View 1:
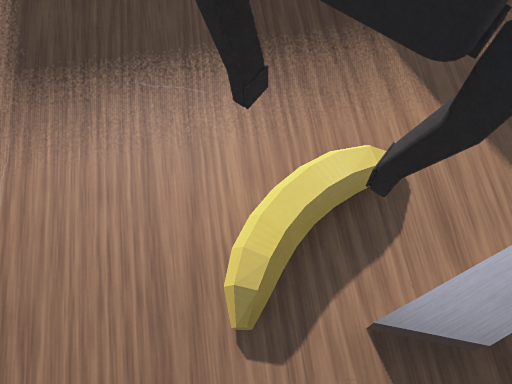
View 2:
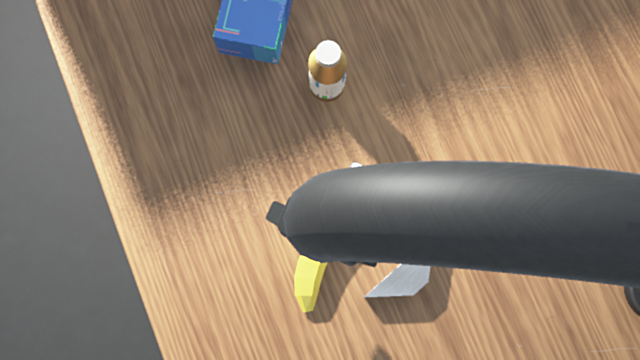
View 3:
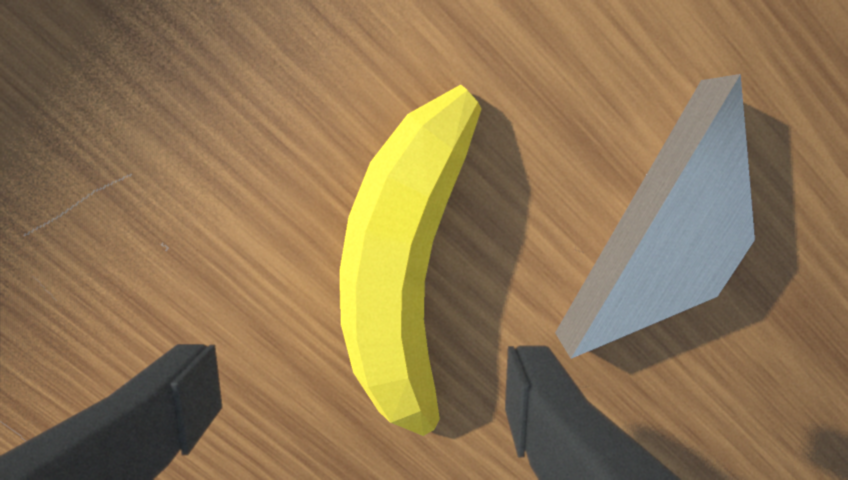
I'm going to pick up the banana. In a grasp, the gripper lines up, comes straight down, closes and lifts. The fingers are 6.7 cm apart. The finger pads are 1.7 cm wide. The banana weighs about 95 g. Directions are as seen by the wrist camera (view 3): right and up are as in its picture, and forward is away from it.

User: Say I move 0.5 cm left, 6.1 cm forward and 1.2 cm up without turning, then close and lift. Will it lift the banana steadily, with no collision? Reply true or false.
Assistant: false

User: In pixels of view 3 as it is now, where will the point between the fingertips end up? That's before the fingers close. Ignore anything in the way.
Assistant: (371, 294)

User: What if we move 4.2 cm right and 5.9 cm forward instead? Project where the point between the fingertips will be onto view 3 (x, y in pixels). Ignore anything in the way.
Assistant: (500, 329)

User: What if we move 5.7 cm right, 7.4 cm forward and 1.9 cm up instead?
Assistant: (531, 272)

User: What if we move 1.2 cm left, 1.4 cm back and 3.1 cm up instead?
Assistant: (297, 246)
